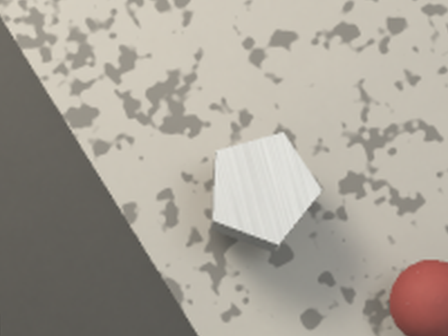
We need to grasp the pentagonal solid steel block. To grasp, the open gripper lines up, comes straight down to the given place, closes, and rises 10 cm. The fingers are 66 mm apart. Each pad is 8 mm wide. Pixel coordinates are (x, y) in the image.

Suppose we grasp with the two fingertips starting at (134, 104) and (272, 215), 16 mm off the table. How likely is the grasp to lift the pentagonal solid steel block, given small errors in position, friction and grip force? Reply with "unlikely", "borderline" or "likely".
unlikely
